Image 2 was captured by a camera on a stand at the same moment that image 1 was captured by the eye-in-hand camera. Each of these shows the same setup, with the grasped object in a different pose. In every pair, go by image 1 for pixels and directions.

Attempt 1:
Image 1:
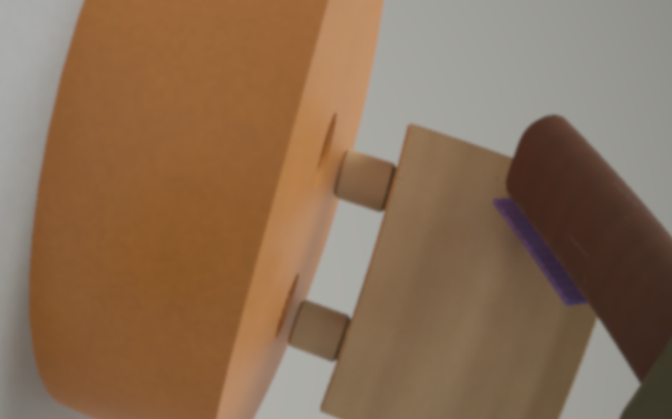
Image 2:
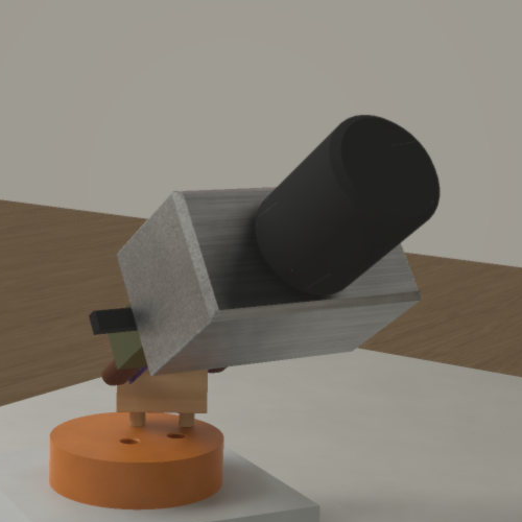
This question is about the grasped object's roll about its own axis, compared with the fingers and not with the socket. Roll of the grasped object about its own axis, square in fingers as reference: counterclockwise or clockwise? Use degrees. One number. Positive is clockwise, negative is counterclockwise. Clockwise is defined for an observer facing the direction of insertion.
32

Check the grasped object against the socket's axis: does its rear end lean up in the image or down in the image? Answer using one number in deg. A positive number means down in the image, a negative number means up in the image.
-1

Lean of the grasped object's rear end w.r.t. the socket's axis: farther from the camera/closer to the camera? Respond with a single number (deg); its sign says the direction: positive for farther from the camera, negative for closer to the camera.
0

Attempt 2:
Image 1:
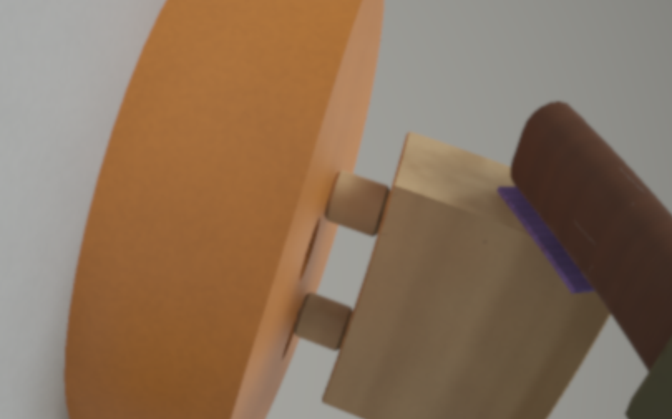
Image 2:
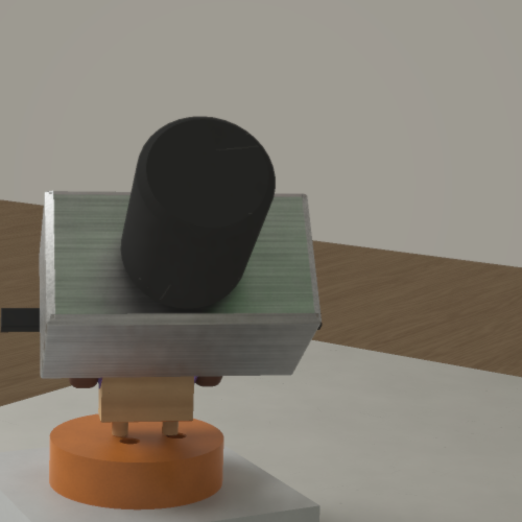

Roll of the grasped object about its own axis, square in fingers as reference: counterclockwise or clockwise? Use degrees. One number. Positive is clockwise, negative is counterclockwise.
0

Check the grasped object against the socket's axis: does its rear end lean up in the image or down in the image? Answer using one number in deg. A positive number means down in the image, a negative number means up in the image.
0

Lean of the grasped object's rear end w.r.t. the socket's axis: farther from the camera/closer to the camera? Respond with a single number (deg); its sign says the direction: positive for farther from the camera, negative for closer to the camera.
0

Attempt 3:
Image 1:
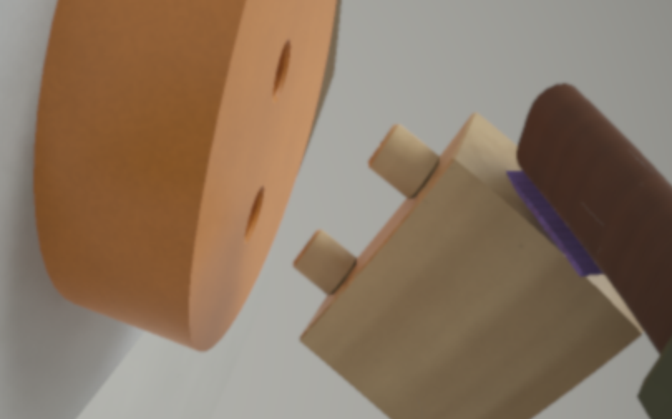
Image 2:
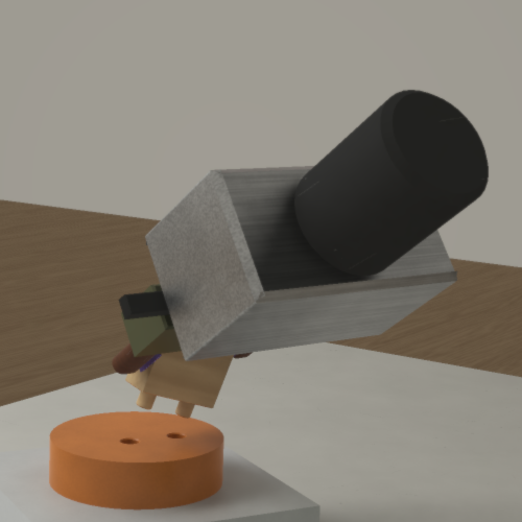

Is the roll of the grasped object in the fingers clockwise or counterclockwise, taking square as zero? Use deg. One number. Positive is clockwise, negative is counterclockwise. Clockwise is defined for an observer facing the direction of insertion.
0

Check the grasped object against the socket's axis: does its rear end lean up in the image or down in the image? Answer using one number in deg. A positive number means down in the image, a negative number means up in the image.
20

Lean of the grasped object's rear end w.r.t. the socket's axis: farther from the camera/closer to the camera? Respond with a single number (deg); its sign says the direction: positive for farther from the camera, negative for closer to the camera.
4

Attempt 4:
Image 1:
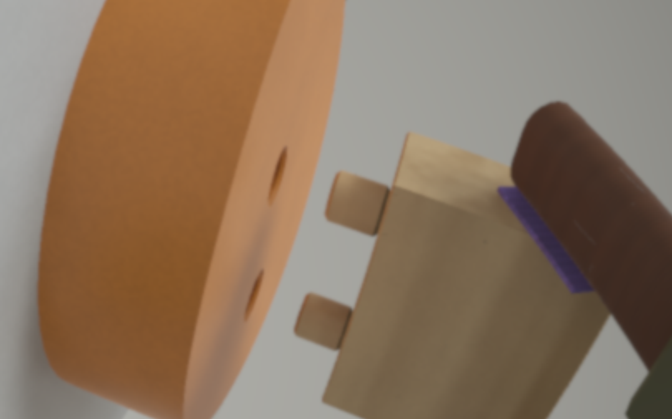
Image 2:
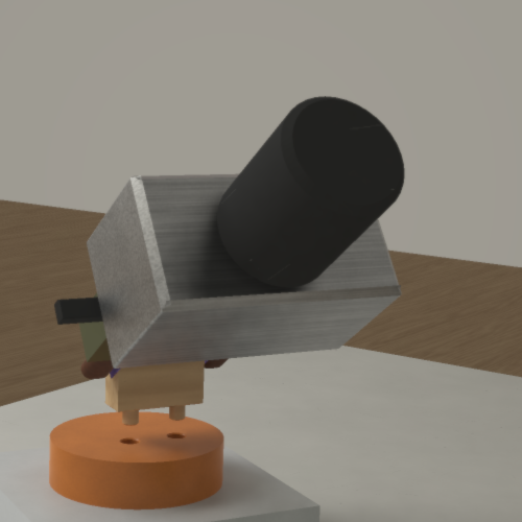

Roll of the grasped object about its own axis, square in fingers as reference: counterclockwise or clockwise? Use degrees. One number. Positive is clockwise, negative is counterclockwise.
0

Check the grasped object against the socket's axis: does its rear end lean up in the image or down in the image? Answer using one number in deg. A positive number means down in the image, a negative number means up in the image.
0

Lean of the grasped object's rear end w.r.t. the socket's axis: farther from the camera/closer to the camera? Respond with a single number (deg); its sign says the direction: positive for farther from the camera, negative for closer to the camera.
0

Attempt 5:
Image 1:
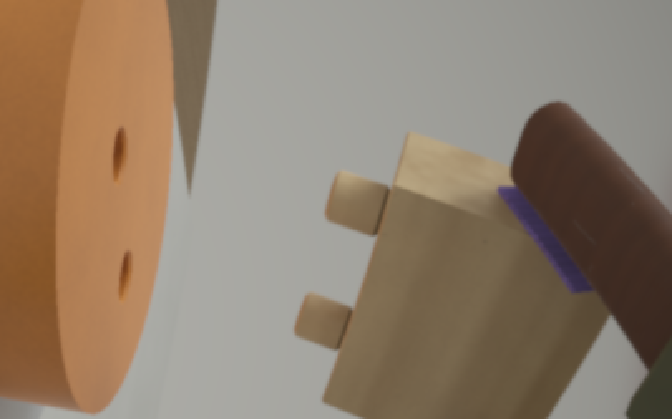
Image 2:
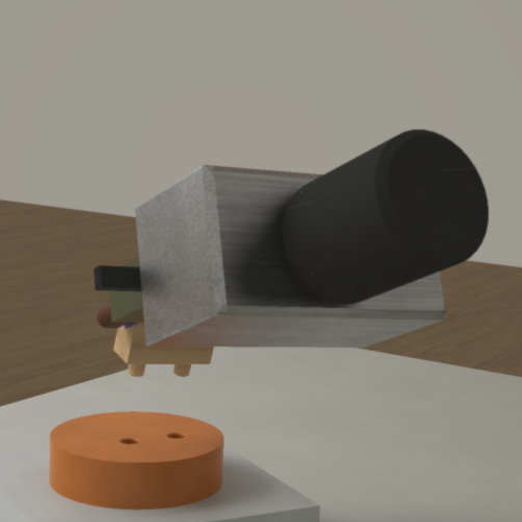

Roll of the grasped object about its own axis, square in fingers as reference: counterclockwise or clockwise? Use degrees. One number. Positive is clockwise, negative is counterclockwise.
0

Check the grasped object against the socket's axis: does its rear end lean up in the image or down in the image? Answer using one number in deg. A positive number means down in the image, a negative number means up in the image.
11

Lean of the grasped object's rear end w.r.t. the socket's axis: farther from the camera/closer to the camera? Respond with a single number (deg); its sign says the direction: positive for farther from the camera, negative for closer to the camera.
-6

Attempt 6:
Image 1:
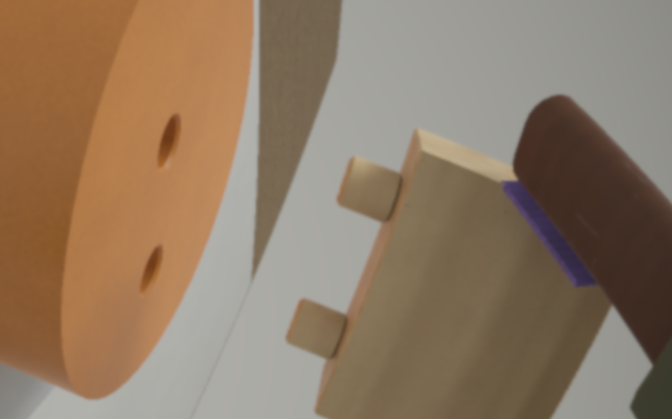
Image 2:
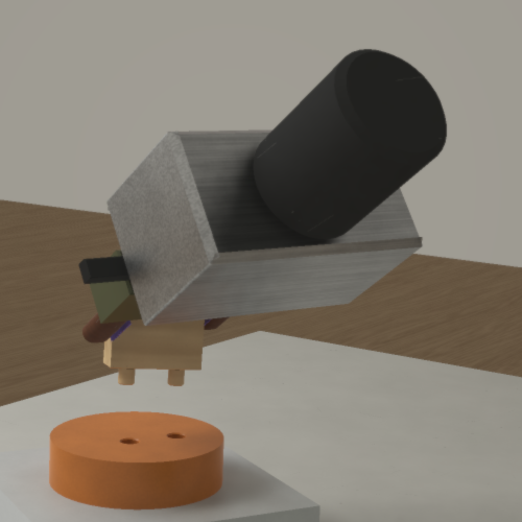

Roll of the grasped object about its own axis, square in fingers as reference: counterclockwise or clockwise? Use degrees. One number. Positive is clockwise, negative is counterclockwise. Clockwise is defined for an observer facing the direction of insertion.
18

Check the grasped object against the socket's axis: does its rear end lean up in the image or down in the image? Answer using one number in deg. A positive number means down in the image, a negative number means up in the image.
2

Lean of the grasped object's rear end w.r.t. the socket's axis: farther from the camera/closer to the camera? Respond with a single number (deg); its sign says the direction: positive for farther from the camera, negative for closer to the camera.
6
